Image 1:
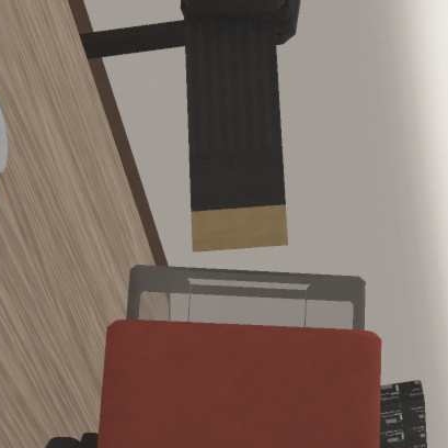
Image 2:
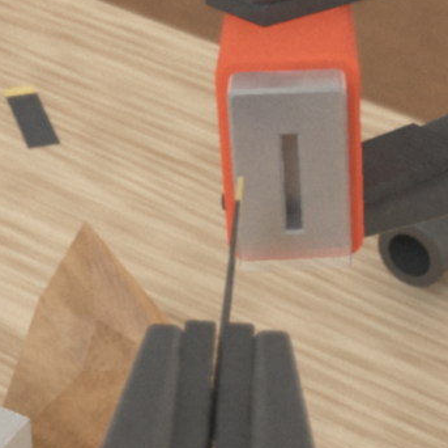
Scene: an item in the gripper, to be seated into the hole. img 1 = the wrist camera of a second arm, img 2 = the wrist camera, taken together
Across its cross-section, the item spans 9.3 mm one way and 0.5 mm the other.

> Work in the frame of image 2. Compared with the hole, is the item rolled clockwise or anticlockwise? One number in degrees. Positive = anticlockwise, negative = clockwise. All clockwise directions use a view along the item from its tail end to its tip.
-8

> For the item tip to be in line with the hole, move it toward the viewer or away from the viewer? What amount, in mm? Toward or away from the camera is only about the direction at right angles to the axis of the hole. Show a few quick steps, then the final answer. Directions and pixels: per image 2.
Image 2: tip at (237, 218), hole at (291, 184)
Image 1: tip at (240, 248), hole at (249, 284)
Let g be the gap along the axis, d the offset away from image 2's camera, and s the offset to the right in image 2
s ≈ -5.1 mm
In image 2 it looks 3.3 mm out along the axis: 0.44 g + 0.9 d + 0.04 s = 3.3
In image 1 it looks 3.5 mm out along the axis: 0.97 g - 0.02 d + 0.22 s = 3.5
Solving: g = 4.8 mm, d = 1.5 mm
Answer: toward, 1.5 mm

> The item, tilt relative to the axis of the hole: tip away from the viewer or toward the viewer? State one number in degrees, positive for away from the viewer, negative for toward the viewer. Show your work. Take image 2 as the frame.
If it were straight, the item would be seen about 28° from end-on
It's seen about 34° from end-on
Its tail end leans 34 - 28 = 6° away from the viewer, so its tip points toward the viewer
Answer: -6

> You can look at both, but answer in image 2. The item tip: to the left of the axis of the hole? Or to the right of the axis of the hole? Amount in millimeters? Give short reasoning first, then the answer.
Tip at (237, 218), hole at (291, 184)
Gap along the axis ≈ 4.8 mm
Pushed straight in, it lands at (239, 195)
Its miss has a component of 51.0 px to the left
Scale that way ≈ 10.09 px/mm
Offset = 51.0 / 10.09 = 5.1 mm
Answer: left, 5.1 mm
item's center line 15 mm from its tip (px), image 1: (233, 105)
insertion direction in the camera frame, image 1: [-0.02, 0.98, -0.22]
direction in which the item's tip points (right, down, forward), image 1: [0.08, 0.97, -0.23]
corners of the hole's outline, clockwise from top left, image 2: (280, 136), (297, 135), (302, 230), (285, 231)
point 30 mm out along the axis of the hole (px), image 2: (289, 356)
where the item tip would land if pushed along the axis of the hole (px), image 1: (237, 295)
